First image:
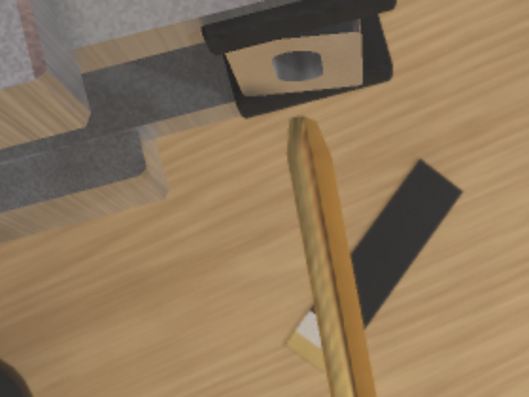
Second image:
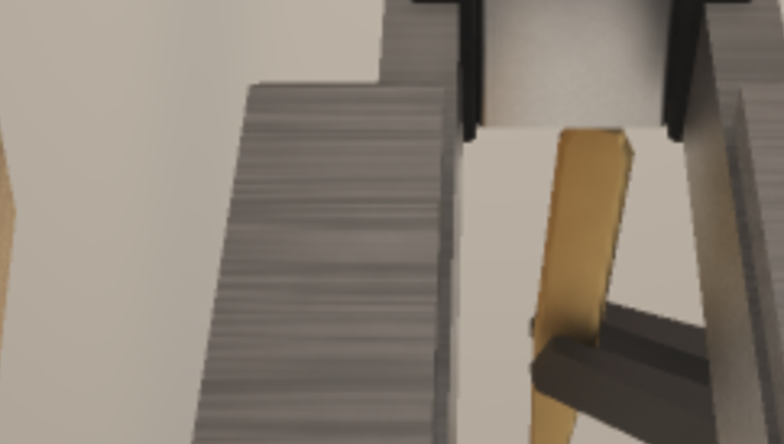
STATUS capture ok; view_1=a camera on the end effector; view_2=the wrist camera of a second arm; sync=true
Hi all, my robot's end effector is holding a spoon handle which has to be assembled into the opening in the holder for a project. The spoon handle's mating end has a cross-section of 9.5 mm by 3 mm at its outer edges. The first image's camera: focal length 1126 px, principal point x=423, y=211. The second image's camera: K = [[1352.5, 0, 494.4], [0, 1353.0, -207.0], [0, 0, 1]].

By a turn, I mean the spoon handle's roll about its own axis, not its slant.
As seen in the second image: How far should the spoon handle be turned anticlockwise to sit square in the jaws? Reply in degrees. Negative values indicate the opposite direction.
15.6
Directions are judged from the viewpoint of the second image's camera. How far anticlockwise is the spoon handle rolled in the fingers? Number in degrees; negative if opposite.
-15.6
